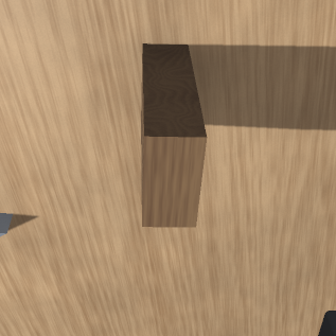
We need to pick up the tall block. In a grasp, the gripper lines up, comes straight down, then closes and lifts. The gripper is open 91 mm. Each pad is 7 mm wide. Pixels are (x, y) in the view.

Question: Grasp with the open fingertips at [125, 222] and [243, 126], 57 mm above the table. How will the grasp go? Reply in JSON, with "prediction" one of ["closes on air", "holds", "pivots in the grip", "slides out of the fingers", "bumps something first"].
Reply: {"prediction": "slides out of the fingers"}
